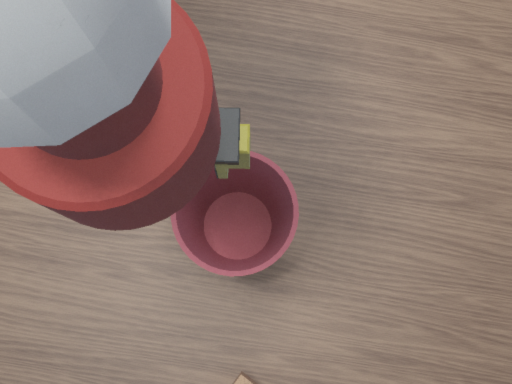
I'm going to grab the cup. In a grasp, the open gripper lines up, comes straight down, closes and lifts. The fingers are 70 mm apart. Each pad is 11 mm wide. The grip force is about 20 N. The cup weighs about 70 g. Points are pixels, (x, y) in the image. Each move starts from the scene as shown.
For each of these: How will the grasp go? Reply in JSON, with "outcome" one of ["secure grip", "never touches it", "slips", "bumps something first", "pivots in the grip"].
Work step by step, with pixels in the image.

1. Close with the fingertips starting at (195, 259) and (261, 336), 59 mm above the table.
Way in: a finger hits the cup at (189, 258).
Answer: {"outcome": "bumps something first"}

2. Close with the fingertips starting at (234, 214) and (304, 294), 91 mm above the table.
Way in: clear.
Between the pads: nothing. They close 5 mm short of it.
Answer: {"outcome": "never touches it"}
